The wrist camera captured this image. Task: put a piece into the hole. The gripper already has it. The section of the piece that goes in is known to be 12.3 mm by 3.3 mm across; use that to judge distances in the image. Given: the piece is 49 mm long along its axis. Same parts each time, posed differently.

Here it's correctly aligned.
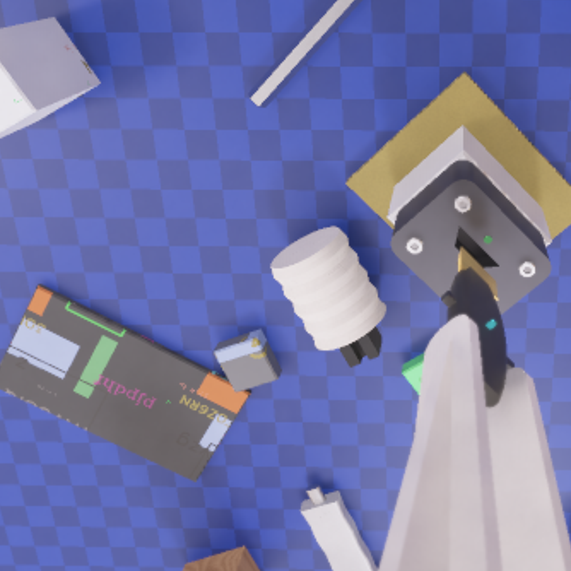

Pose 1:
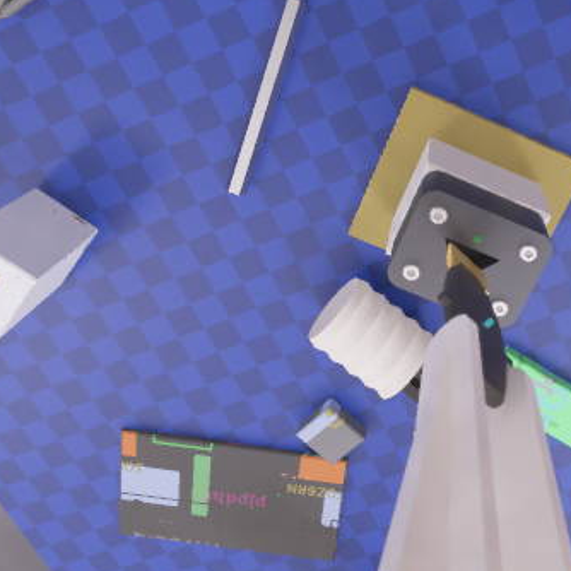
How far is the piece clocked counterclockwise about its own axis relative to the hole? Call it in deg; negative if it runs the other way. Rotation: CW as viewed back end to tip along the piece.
-22.2

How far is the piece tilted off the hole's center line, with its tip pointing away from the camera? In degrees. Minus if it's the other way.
-3.4

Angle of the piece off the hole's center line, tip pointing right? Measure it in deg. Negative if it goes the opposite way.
-3.5

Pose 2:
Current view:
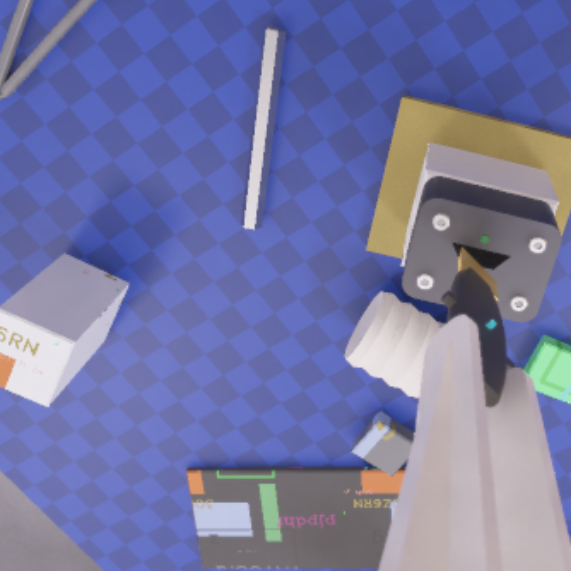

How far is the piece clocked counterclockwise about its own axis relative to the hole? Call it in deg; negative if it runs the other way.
-32.7

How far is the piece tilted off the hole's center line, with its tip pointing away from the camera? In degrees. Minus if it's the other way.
0.1

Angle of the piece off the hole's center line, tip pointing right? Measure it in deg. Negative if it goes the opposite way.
0.1

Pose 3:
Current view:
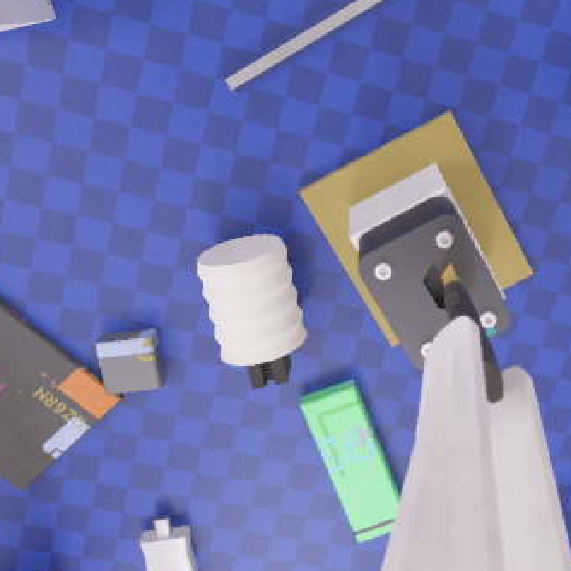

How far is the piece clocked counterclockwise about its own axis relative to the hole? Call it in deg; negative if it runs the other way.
-4.2

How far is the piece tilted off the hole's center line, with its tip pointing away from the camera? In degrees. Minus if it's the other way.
3.6

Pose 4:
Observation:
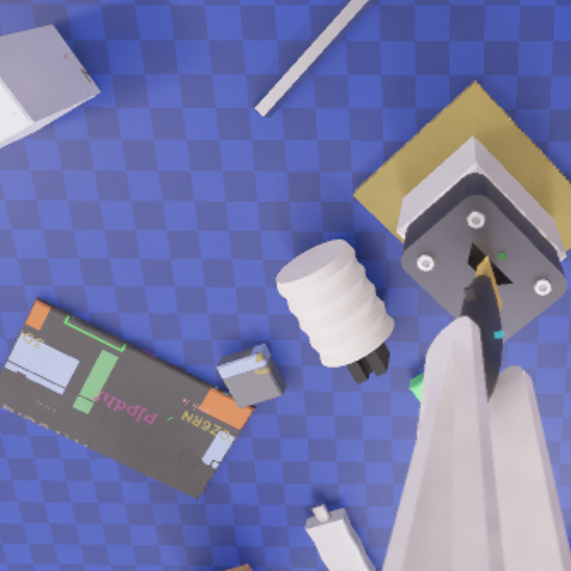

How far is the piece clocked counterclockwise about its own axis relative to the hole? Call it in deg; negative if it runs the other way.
-26.2

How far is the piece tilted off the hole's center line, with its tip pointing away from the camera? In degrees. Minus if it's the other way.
5.1

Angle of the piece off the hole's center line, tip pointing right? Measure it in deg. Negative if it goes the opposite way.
4.8

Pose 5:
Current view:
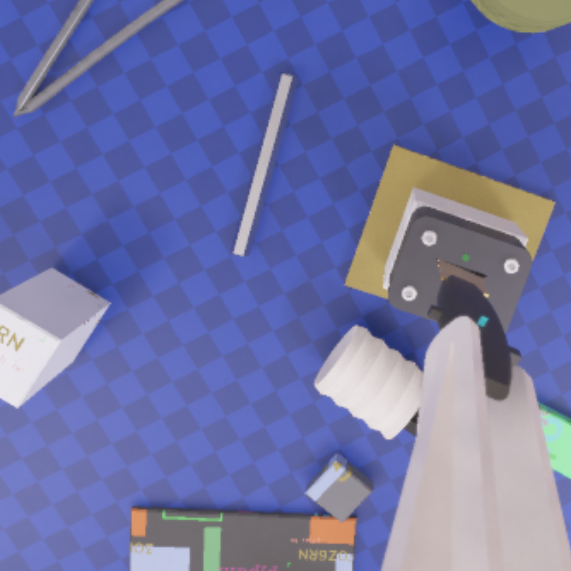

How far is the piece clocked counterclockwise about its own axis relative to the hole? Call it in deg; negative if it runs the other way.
-6.3

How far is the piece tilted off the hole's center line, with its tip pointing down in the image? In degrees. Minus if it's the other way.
-8.7

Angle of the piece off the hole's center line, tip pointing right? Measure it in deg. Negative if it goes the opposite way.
-1.8

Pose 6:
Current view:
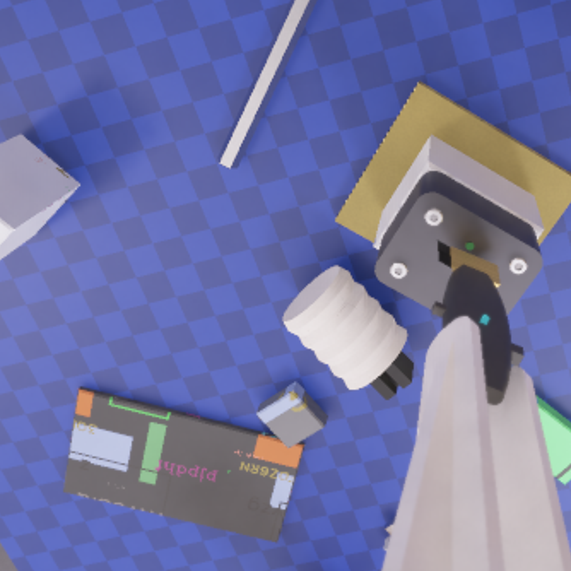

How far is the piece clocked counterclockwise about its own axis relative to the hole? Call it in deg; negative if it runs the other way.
7.2

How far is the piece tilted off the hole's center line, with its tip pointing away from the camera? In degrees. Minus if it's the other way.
-2.6

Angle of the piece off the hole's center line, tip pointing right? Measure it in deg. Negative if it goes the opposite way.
-0.7
